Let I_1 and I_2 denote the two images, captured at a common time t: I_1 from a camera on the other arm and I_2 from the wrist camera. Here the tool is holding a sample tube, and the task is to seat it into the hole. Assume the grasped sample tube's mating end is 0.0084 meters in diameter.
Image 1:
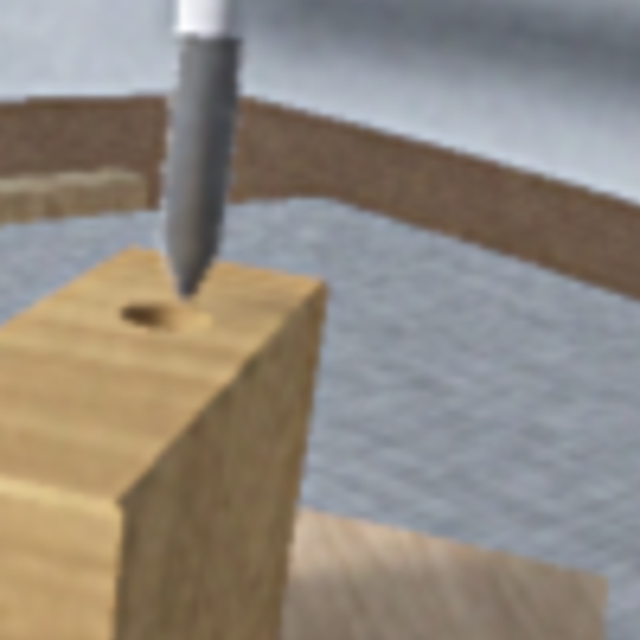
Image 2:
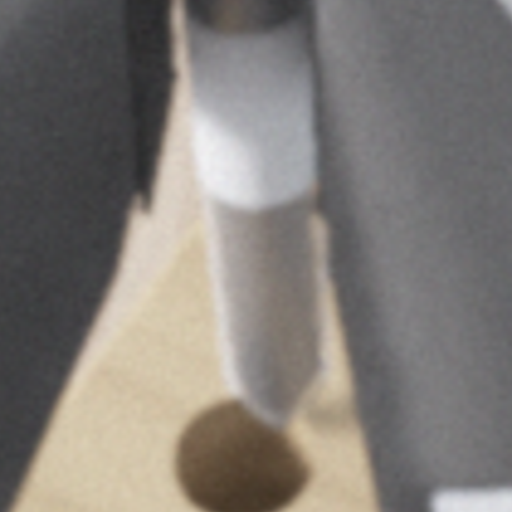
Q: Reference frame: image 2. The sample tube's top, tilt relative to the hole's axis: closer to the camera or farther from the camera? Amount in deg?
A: farther, 0.8°
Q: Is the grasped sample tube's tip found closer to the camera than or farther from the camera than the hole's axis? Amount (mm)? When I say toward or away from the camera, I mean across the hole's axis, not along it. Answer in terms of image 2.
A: farther, 2.7 mm
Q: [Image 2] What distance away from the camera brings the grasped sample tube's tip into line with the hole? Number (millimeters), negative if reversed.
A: -2.7
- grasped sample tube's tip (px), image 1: [185, 303]
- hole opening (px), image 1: [165, 317]
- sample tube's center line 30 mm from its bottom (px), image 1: [209, 64]
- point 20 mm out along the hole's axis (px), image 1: [181, 157]
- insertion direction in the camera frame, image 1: [-0.09, 0.89, 0.45]
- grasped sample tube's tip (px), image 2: [282, 417]
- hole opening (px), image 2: [244, 458]
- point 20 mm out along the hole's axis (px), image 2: [227, 322]
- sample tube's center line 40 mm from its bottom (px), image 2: [254, 100]
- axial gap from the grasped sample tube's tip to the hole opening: 1.0 mm
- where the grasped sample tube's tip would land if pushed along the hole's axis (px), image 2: [283, 423]
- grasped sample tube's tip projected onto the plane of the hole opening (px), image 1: [184, 310]
